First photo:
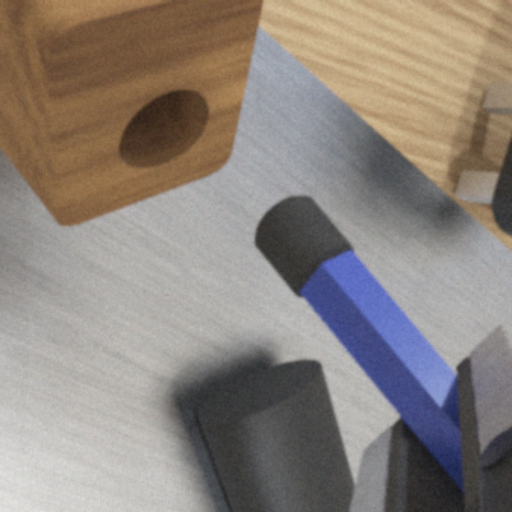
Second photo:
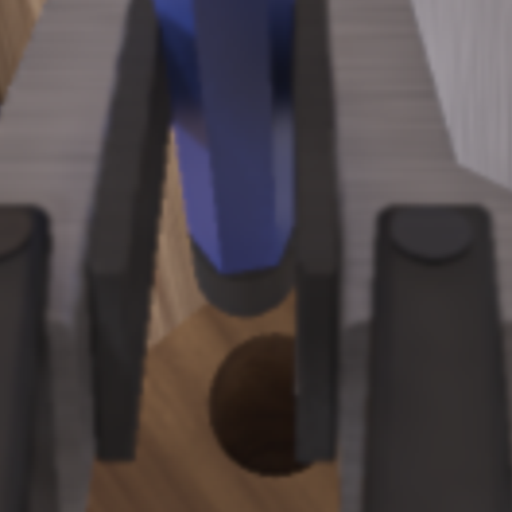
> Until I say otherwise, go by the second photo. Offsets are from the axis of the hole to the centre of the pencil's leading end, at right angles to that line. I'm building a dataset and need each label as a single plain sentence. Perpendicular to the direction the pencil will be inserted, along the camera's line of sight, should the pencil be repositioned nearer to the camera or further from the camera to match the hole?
It should be repositioned nearer to the camera.
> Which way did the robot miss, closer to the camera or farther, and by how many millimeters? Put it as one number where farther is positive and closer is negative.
+7.4 mm
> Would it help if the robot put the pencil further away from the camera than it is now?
No
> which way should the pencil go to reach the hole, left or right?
right
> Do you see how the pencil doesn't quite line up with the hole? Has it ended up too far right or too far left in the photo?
It's ended up too far left.
